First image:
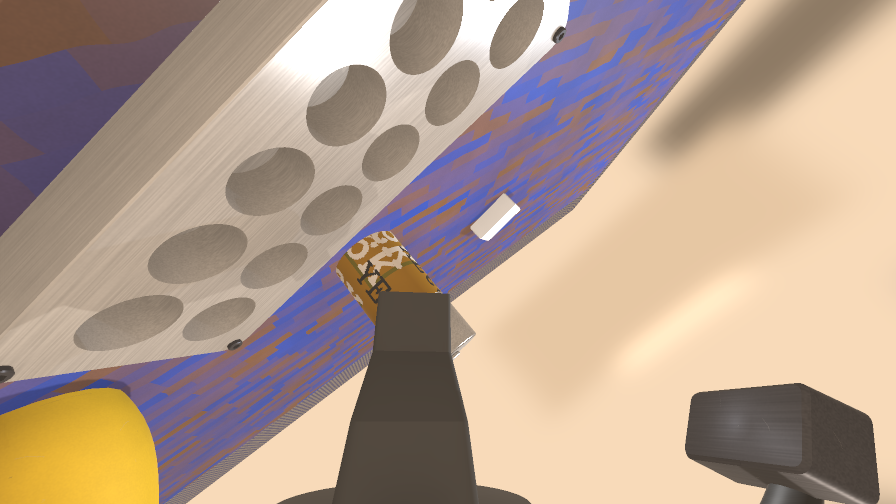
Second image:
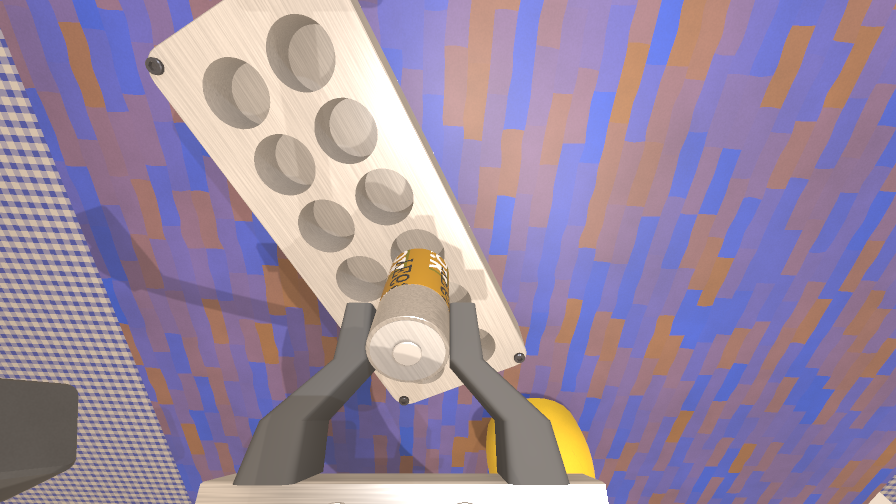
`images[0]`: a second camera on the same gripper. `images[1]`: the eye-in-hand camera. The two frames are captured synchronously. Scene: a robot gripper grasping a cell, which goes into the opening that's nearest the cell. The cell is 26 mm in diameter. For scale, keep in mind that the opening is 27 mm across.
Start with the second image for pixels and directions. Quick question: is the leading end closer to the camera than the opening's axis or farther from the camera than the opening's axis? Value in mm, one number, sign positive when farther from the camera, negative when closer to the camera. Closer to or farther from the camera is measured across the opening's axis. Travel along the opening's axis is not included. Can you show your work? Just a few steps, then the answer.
The second image: leading end at [419, 274], opening at [417, 254]
The first image: leading end at [365, 254], opening at [332, 211]
Let g be the gap along the axis, d the offset away from the second image's camera, and s the offset to the right in the second image
s ≈ 2.6 mm
In the second image it looks 8.7 mm out along the axis: 0.43 g + 0.9 d - 0.02 s = 8.7
In the first image it looks 19.8 mm out along the axis: 0.84 g - 0.19 d + 0.5 s = 19.8
Solving: g = 21.9 mm, d = -0.7 mm
Answer: -0.7
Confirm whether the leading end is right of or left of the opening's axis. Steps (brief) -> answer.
Leading end at [419, 274], opening at [417, 254]
Gap along the axis ≈ 21.8 mm
Pushed straight in, it lands at [422, 254]
Its miss has a component of 5.2 px right
Scale that way ≈ 2.02 px/mm
Offset = 5.2 / 2.02 = 2.6 mm
Answer: Right
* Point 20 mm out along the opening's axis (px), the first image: [361, 247]
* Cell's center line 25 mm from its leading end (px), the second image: [414, 306]
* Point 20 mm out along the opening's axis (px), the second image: [414, 273]
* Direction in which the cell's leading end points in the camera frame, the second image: [0.00, -0.41, 0.91]
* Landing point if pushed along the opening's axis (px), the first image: [334, 214]
